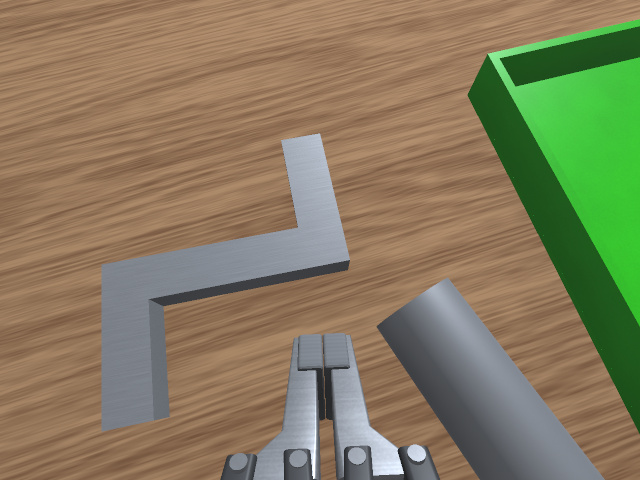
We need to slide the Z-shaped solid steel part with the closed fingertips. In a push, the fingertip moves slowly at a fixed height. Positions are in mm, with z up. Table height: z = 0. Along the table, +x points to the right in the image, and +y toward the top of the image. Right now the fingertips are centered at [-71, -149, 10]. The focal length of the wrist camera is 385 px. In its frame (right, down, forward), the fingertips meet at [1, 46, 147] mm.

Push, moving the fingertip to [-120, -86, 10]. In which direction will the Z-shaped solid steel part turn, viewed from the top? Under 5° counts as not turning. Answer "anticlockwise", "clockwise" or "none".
anticlockwise
